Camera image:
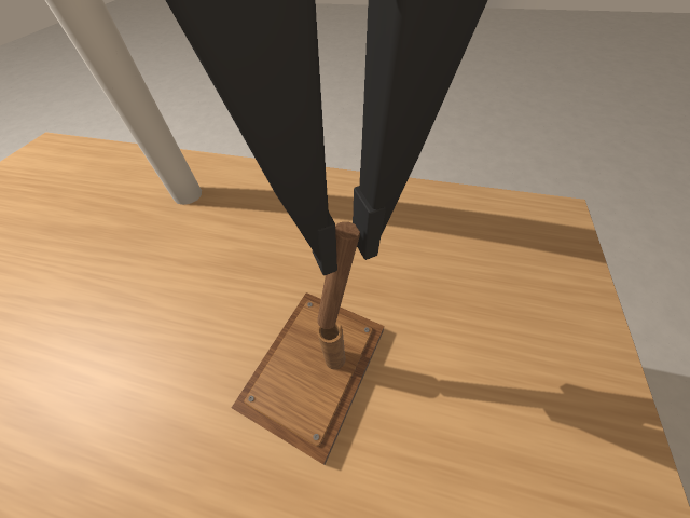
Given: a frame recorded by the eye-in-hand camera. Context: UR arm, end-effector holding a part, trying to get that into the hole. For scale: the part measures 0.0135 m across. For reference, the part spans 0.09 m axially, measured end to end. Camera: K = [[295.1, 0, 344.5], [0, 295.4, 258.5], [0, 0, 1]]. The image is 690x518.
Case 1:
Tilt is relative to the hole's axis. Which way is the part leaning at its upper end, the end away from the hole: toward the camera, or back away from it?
Back away from it
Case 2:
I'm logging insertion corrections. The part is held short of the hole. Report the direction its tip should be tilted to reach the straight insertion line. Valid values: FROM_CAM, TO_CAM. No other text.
FROM_CAM
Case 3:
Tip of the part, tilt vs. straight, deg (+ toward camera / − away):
3°
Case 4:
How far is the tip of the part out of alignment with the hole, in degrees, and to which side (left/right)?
12 degrees, left
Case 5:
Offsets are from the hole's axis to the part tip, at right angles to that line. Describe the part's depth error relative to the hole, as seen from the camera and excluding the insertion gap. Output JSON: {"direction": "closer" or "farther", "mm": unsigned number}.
{"direction": "farther", "mm": 2.0}
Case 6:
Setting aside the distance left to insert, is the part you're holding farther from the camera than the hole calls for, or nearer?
Farther
